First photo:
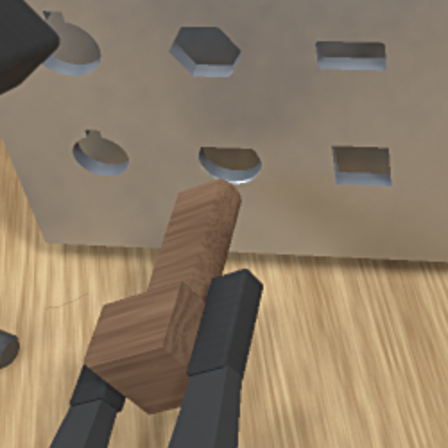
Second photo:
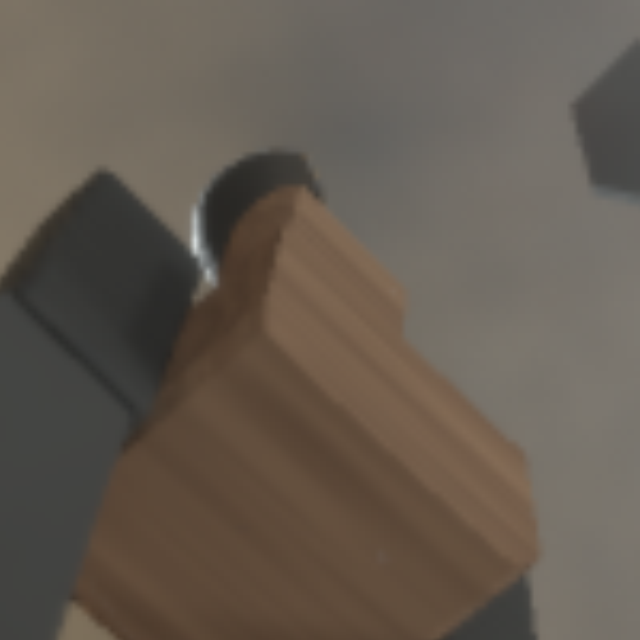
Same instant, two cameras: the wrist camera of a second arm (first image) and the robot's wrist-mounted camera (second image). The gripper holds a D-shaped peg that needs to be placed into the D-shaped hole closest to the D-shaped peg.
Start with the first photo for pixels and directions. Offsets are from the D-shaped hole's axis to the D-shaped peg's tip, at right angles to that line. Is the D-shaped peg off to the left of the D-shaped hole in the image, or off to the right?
It's off to the left.
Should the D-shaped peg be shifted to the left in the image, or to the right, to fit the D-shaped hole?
It should be shifted to the right.
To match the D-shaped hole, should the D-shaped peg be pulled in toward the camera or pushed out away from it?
Pushed out
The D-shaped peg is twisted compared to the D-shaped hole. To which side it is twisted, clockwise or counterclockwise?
Counterclockwise
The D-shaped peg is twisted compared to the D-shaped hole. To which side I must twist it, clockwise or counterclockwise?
Clockwise
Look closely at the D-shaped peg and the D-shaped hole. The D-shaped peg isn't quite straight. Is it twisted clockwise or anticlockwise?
anticlockwise
